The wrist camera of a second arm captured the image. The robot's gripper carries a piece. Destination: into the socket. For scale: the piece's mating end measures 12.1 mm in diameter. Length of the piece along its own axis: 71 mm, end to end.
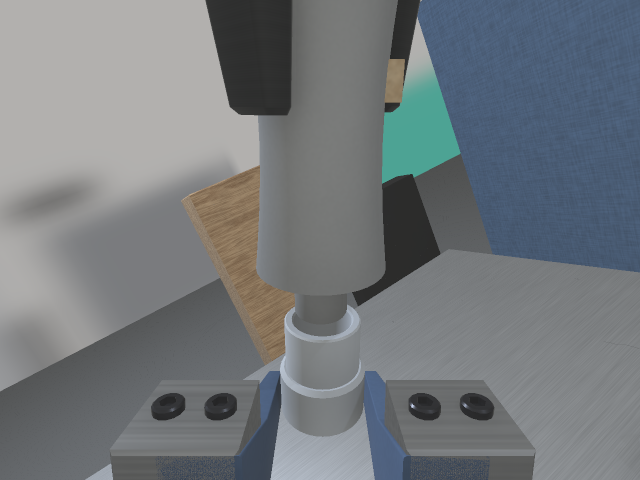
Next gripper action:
It's lined up and straight, so push it straight in.
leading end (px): (320, 310)
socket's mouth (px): (322, 317)
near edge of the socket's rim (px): (322, 335)
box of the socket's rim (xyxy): [293, 303, 351, 335]
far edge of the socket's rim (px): (322, 302)
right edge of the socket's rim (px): (351, 317)
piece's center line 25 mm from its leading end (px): (321, 207)
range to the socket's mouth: 8.9 cm
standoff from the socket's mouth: 2 mm
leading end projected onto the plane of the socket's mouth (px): (320, 318)
